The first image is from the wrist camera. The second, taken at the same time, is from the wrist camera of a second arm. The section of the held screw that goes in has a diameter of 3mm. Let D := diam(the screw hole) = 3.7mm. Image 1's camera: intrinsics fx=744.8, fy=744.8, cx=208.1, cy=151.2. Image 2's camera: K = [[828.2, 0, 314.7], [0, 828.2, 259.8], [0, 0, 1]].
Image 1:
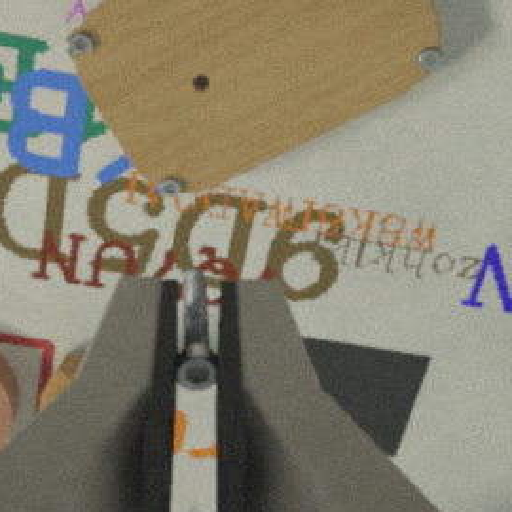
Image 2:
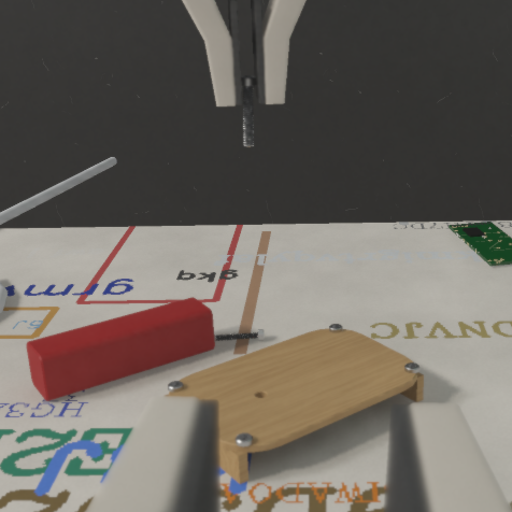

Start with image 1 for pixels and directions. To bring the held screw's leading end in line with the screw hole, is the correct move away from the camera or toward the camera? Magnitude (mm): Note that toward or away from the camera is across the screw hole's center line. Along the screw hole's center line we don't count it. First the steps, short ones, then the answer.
Image 1: tip at (194, 278), screw hole at (201, 83)
Image 2: tip at (248, 145), screw hole at (261, 394)
Let g be the gap along the axis, d the offset away from image 1's camera, and s the offset to the right in image 1
s ≈ 0.1 mm
In image 1 it looks 24.8 mm out along the axis: 0.29 g + 0.96 d = 24.8
In image 2 it looks 68.4 mm out along the axis: 0.87 g - 0.5 d + 0.02 s = 68.4
Solving: g = 79.6 mm, d = 1.8 mm
So: Toward, 1.8 mm
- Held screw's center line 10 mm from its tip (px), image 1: (195, 324)
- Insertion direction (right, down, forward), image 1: [0.00, -0.37, 0.93]
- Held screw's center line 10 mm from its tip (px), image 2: (248, 109)
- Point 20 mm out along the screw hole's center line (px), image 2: (258, 337)
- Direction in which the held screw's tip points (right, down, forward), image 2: [-0.01, 0.94, 0.35]
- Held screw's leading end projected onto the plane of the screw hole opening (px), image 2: (261, 397)
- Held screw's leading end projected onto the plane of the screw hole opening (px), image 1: (201, 91)

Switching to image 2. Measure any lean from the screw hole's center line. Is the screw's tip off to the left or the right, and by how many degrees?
The left, 2°
